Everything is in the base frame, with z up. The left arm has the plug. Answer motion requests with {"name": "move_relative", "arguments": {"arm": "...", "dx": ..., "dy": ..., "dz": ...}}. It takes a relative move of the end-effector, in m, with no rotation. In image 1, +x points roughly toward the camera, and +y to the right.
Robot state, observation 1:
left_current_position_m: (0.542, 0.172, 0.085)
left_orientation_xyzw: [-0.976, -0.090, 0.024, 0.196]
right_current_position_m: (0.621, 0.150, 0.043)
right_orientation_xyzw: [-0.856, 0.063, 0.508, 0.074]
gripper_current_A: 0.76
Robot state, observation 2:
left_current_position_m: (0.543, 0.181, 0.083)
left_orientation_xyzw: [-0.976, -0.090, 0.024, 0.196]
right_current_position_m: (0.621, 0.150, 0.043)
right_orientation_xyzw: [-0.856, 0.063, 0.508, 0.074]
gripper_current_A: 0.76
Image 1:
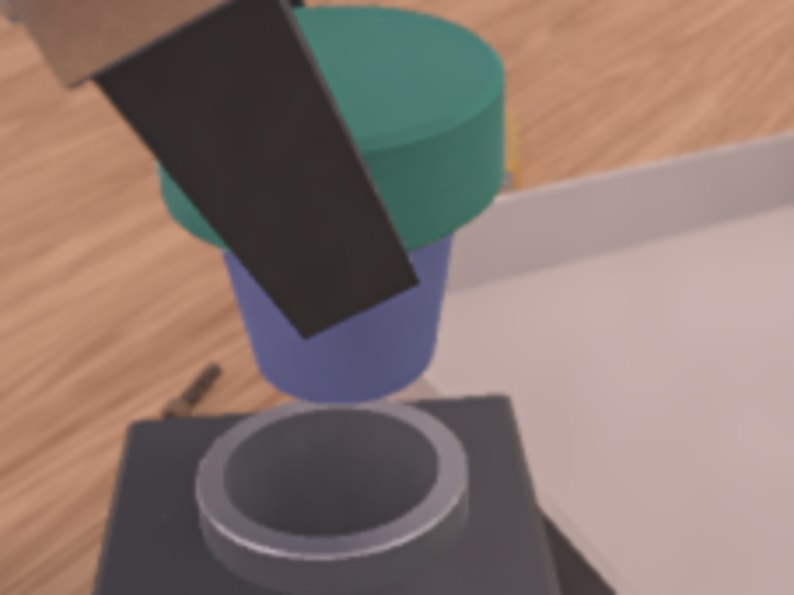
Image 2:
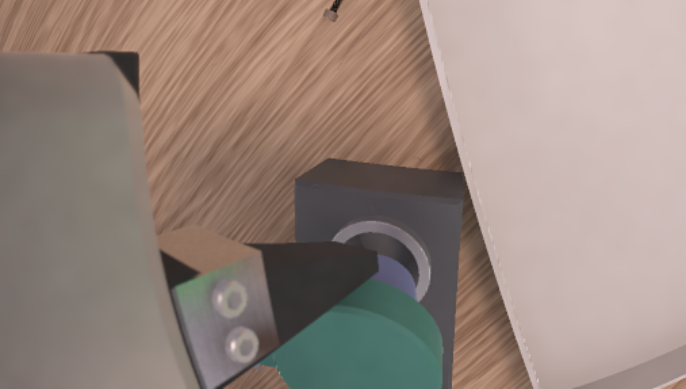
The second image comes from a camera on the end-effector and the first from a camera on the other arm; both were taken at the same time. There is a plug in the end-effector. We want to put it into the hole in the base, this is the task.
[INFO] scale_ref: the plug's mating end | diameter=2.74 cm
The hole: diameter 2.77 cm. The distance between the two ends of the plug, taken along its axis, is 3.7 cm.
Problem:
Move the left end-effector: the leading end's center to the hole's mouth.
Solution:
{"name": "move_relative", "arguments": {"arm": "left", "dx": 0.003, "dy": -0.003, "dz": -0.016}}

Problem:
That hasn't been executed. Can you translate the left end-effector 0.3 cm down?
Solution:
{"name": "move_relative", "arguments": {"arm": "left", "dx": 0.000, "dy": 0.000, "dz": -0.003}}

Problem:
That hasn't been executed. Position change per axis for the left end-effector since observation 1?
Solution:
(0.001, 0.009, -0.002)
